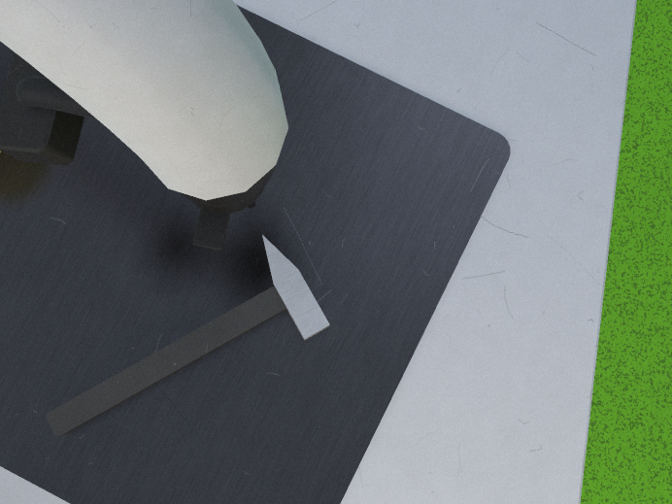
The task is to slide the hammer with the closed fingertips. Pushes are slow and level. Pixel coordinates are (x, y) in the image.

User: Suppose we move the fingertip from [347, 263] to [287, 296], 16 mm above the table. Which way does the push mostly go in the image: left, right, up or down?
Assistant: left

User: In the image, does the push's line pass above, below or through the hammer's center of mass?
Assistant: Through it

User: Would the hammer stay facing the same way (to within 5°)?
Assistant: Yes
